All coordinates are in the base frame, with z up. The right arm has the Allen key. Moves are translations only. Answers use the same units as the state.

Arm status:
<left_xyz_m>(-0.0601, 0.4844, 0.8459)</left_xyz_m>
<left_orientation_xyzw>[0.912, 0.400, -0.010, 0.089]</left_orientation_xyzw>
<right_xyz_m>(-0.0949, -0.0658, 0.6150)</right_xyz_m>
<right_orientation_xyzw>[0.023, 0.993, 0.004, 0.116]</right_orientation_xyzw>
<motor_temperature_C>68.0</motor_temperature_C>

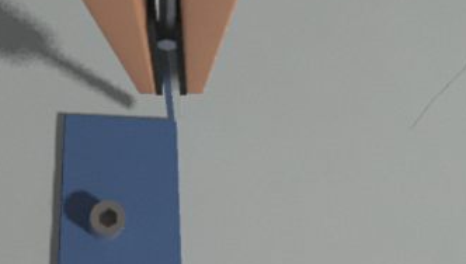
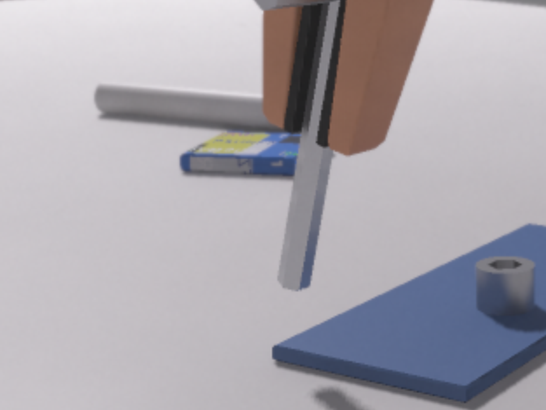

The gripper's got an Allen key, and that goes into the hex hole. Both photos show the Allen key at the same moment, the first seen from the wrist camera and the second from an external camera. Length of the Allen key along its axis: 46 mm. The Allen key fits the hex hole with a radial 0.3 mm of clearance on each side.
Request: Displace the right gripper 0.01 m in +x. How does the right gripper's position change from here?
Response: (0.0100, 0.0000, 0.0000)
